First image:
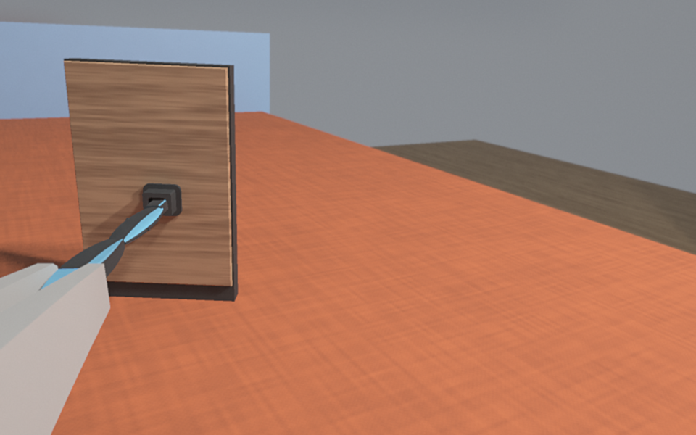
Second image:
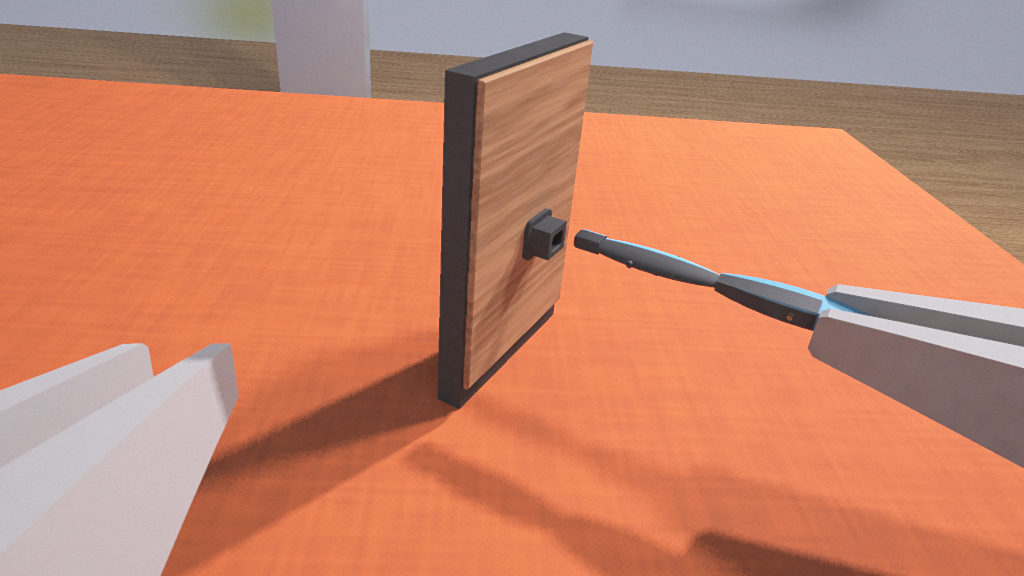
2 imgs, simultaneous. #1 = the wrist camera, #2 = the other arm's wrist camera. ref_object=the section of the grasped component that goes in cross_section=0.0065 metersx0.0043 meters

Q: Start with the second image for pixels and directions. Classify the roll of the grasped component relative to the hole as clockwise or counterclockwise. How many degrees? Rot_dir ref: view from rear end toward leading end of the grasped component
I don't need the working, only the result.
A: 4 degrees counterclockwise
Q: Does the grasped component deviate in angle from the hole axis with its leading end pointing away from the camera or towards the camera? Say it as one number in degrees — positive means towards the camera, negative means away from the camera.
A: 0
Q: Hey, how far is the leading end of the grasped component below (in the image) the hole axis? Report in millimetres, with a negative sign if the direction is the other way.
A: -3
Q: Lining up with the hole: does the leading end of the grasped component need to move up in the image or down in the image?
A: Down
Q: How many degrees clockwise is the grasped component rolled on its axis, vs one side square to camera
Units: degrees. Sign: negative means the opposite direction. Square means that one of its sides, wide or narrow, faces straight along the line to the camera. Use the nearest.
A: -33
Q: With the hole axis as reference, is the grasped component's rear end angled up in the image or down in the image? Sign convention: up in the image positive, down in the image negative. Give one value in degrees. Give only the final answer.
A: 0
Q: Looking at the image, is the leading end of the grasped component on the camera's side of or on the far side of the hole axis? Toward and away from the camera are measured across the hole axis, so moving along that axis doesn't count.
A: Far side
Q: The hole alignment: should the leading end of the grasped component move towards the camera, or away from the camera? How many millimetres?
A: 2 mm towards
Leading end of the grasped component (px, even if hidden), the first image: (160, 204)
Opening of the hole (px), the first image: (157, 204)
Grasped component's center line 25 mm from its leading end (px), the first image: (138, 224)
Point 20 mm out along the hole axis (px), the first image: (139, 219)
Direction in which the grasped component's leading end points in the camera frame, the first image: [0.01, -0.30, 0.95]
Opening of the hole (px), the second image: (557, 240)
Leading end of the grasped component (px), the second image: (577, 237)
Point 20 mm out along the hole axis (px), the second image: (616, 259)
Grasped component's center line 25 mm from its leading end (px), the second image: (653, 261)
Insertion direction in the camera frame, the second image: [-0.87, -0.31, 0.39]
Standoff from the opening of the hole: 5 mm
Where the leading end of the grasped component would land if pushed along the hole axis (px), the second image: (562, 232)
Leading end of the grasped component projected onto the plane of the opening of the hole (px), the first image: (164, 201)
